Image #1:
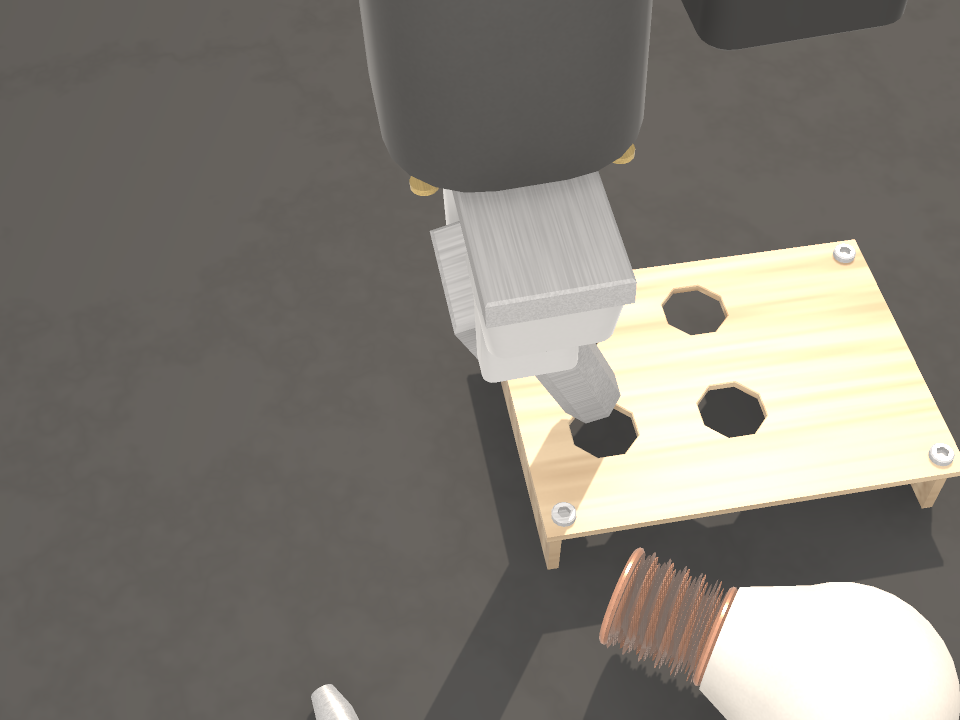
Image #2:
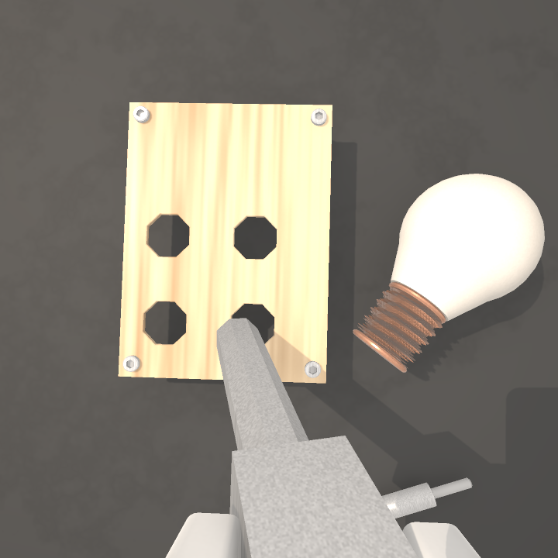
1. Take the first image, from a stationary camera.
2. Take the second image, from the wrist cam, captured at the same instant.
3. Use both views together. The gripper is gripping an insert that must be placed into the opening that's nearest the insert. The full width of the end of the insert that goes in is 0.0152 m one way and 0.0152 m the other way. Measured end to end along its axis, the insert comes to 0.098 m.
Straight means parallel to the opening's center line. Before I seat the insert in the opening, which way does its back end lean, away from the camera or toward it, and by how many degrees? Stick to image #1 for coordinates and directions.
Toward the camera, by 23 degrees.
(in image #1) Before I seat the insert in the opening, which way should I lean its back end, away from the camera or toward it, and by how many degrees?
Away from the camera, by 23 degrees.
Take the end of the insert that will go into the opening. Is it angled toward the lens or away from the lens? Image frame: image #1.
Away from the lens
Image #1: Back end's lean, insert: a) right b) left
b
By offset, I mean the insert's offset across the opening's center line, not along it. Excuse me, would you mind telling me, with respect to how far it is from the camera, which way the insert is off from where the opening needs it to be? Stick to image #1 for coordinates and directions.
Too far from the camera
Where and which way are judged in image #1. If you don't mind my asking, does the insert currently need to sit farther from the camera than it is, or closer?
closer
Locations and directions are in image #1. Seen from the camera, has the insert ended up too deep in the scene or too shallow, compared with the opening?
Too deep
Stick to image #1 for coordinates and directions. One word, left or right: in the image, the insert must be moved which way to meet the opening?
right
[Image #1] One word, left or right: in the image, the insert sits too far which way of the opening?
left
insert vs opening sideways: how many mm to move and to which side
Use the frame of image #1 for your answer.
4.6 mm, right
